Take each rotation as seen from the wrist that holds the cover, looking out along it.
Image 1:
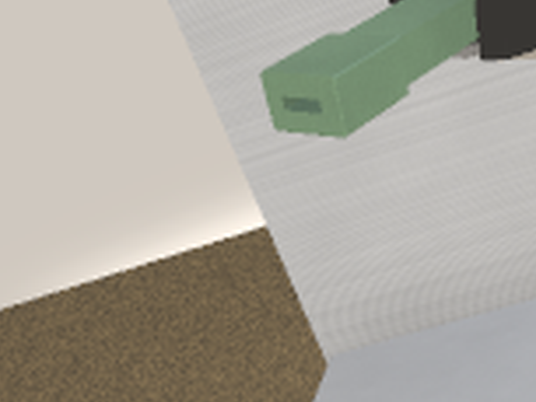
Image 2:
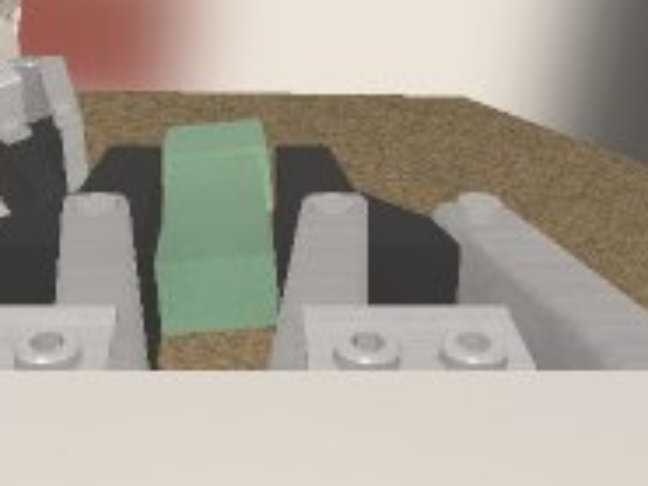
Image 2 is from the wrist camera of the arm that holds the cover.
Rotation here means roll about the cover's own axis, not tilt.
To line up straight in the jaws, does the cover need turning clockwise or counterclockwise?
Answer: clockwise
